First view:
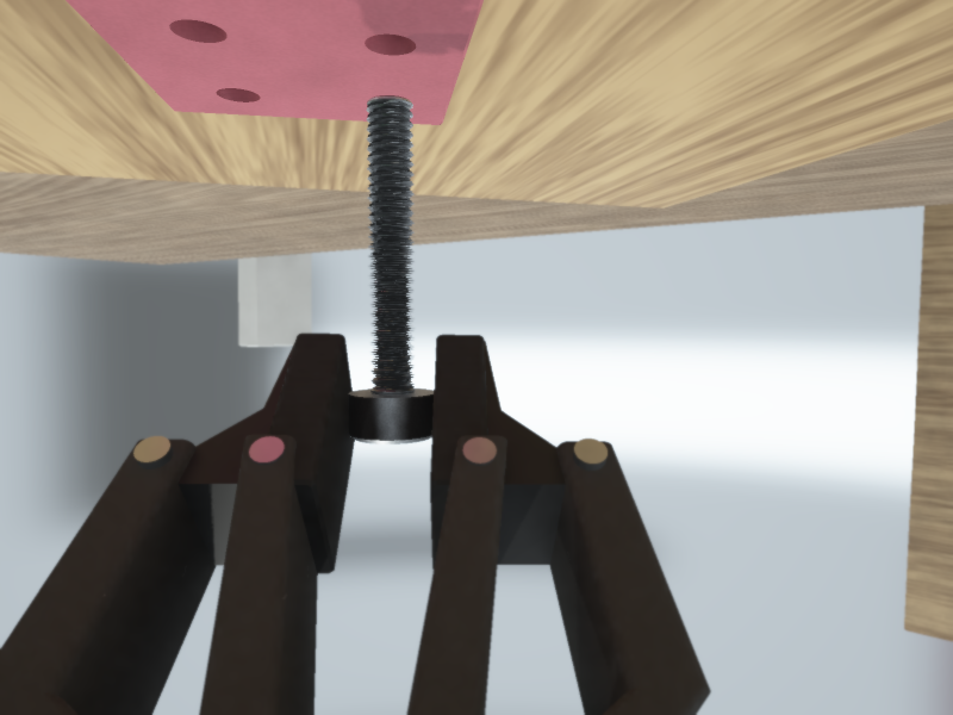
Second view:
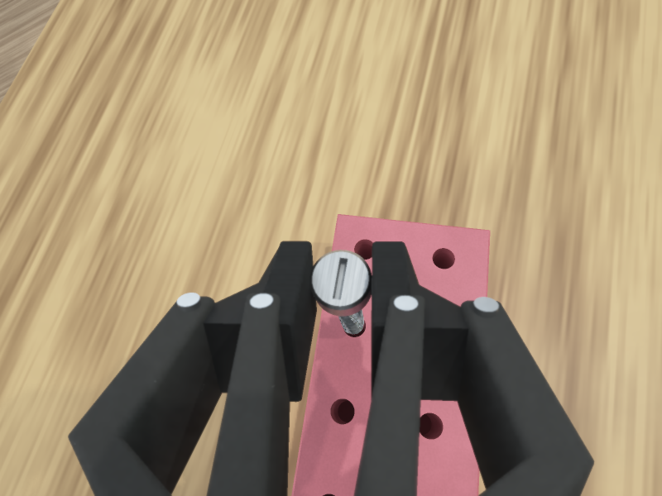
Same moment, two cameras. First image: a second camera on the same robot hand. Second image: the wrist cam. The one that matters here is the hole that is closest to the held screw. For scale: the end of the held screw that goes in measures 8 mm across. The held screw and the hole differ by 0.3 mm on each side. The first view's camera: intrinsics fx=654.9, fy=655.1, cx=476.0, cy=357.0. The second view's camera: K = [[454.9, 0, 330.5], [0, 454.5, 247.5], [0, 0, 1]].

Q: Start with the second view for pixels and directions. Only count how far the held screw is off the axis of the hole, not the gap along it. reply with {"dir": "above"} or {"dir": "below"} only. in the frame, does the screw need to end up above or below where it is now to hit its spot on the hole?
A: {"dir": "above"}
